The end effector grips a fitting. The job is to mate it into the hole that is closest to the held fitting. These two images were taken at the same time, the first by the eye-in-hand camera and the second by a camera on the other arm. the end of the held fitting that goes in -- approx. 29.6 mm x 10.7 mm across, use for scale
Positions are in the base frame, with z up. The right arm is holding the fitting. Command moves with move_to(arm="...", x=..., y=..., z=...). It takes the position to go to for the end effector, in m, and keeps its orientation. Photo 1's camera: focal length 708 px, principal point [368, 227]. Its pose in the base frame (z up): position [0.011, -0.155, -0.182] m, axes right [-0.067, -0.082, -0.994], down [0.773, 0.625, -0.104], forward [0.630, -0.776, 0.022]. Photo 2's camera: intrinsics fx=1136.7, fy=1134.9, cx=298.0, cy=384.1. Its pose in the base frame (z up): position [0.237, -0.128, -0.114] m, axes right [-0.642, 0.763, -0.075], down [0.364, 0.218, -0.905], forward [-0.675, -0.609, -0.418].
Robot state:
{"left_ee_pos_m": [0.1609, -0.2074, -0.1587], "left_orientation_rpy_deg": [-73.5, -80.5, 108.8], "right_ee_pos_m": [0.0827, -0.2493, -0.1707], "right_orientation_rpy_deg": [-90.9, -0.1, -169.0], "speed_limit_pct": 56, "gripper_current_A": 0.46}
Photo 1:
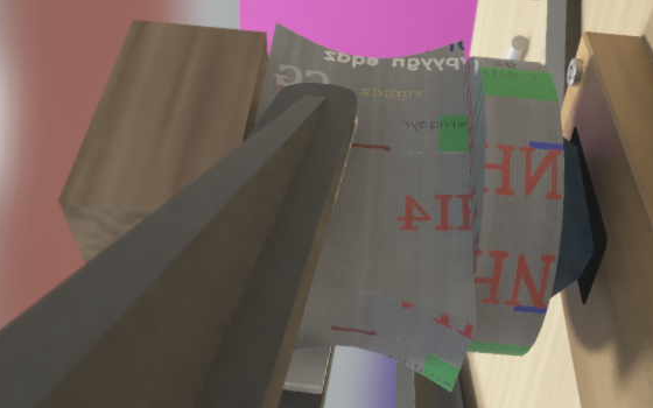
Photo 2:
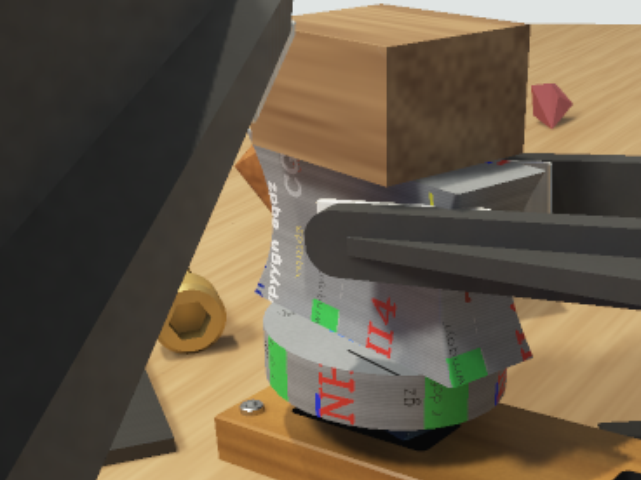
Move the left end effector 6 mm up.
move_to(arm="left", x=0.1609, y=-0.2074, z=-0.1527)

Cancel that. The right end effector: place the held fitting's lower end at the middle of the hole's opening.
move_to(arm="right", x=0.0835, y=-0.2509, z=-0.1714)
